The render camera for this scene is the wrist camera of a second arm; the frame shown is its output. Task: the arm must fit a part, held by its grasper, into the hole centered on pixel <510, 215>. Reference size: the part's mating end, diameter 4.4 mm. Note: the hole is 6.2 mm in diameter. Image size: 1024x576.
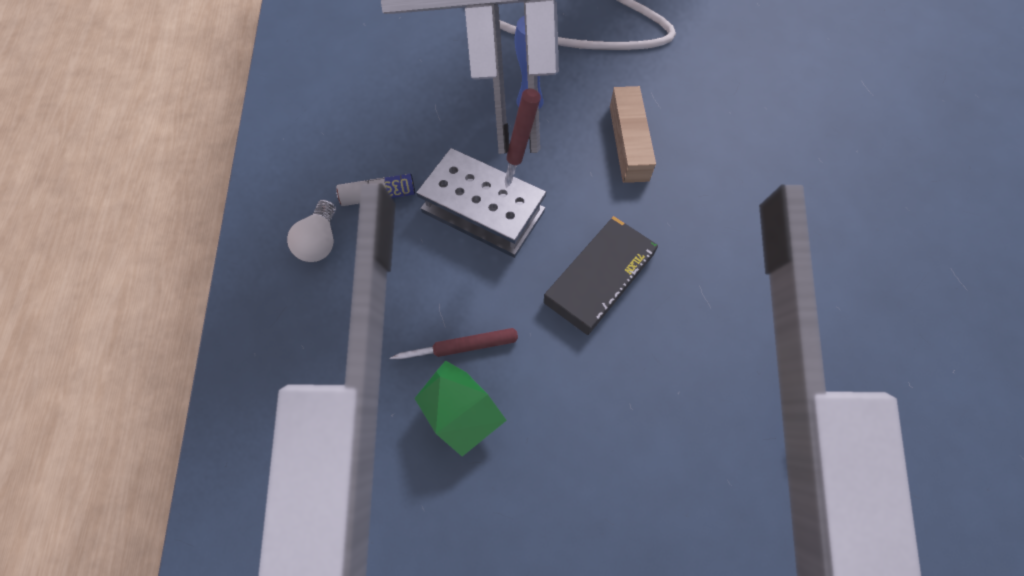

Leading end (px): (506, 188)
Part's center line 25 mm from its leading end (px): (513, 161)
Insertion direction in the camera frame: [0.00, 0.42, 0.91]
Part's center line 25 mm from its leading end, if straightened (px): (505, 160)
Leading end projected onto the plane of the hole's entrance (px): (506, 209)
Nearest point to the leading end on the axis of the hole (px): (510, 194)
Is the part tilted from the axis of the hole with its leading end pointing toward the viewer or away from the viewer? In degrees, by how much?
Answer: 1.3° away
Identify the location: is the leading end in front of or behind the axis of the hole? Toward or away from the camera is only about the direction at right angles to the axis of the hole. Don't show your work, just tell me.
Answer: Behind
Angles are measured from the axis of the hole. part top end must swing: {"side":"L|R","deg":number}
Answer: {"side":"L","deg":9.8}
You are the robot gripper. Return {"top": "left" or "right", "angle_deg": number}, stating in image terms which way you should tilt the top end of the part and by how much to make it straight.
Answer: {"top": "left", "angle_deg": 9.8}
